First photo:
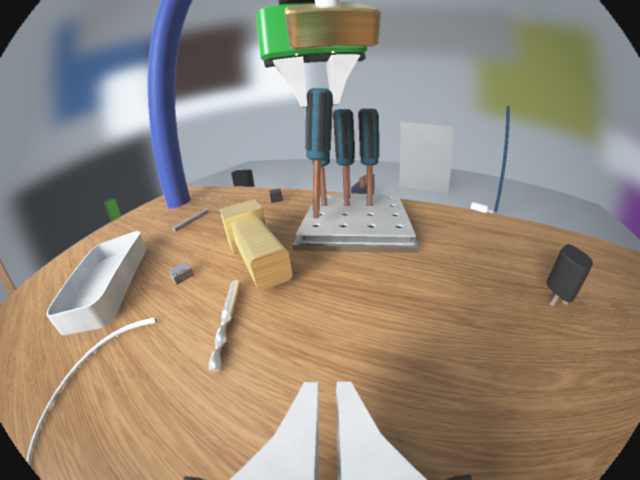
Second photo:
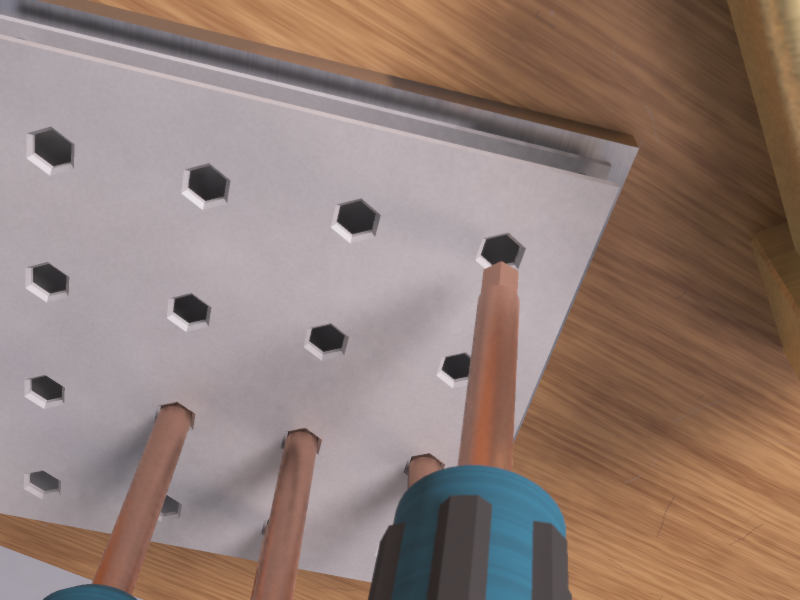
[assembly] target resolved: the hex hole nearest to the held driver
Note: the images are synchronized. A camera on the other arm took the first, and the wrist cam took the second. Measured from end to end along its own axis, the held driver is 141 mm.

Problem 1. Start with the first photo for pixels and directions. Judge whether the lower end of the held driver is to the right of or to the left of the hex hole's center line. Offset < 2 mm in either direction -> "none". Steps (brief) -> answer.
Tip at (315, 217), hex hole at (316, 225)
Gap along the axis ≈ 10.2 mm
Pushed straight in, it lands at (316, 225)
Its miss has a component of 0.5 px to the right
Scale that way ≈ 0.85 px/mm
Offset = 0.5 / 0.85 = 0.6 mm
Answer: none

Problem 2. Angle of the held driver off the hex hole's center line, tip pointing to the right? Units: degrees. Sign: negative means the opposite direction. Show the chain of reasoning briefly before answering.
Tip at (315, 217)
50 mm back along its center line: (317, 175)
If it were straight, that would be at (312, 175)
The difference has a component of 4.9 px to the right
At about 0.94 px/mm, that's 4.9 / 0.94 = 5.2 mm
Its tail end leans asin(5.2 / 50) = 6° that way, so its tip points to the left
Answer: -6

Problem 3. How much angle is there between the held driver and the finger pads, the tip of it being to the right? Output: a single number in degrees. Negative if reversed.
-7

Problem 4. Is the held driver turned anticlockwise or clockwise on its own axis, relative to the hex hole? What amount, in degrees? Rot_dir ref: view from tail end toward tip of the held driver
15° anticlockwise

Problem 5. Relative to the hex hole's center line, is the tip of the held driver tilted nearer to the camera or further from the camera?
Further

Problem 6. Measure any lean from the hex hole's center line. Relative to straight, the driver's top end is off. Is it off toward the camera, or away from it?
toward
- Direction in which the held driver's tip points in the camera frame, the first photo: [-0.03, 0.86, 0.51]
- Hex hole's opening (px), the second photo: (500, 254)
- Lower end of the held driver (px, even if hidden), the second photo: (500, 277)
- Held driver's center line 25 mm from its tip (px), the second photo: (495, 345)
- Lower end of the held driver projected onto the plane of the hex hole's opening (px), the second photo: (498, 252)

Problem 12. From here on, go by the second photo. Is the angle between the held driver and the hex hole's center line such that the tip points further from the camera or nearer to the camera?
Further
